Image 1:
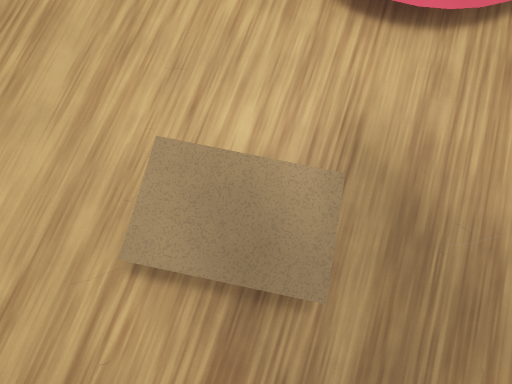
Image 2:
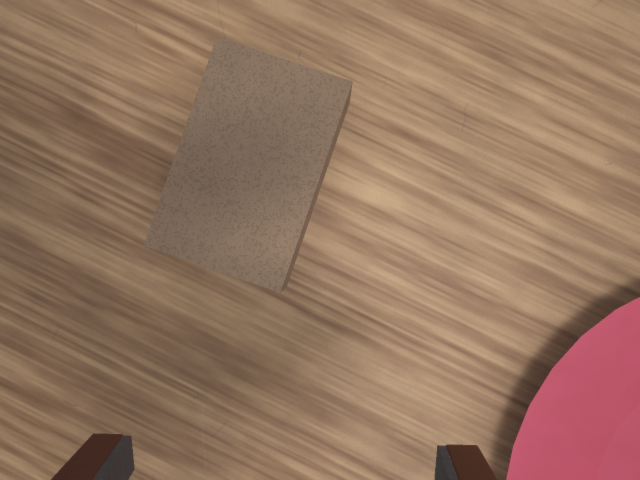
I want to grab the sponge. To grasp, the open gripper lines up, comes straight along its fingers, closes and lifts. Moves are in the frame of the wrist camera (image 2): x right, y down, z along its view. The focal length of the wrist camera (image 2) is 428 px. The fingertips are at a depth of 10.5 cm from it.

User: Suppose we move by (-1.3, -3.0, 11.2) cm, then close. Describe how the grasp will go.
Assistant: It slips out as the fingers close.

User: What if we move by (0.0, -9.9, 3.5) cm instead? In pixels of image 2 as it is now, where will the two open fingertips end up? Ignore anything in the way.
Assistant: (180, 96) and (406, 99)
